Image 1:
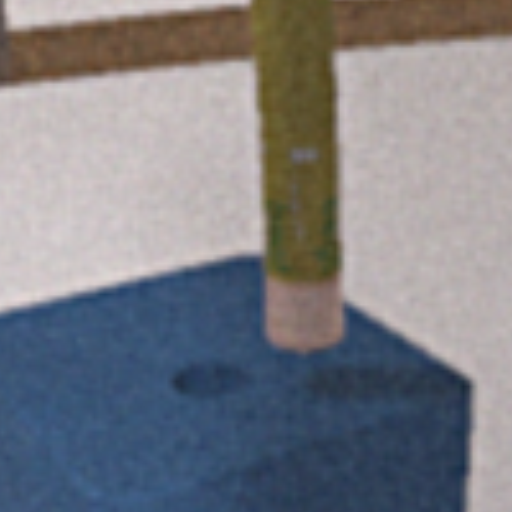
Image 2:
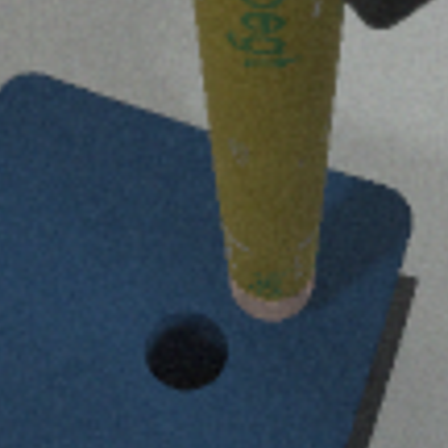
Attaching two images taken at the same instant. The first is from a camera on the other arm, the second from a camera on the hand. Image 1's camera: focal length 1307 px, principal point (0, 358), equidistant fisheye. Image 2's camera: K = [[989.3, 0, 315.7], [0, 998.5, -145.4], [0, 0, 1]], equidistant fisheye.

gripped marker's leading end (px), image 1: (305, 338)
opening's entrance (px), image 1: (209, 379)
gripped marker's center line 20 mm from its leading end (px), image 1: (302, 220)
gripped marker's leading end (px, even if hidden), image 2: (271, 283)
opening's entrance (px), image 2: (185, 350)
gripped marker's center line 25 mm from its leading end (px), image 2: (271, 227)
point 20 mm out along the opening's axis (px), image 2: (173, 318)
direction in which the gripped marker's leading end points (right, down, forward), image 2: [-0.04, 0.66, 0.75]
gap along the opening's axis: 0.008 m
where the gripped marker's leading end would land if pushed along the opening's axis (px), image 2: (272, 297)
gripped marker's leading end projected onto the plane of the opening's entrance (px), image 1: (305, 382)
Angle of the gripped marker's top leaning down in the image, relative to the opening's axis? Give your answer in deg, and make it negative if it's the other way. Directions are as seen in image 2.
0
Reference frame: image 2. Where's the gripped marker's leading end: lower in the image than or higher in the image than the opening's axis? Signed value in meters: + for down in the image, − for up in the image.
-0.009
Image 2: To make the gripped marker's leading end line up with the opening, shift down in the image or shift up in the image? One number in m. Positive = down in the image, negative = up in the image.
0.009
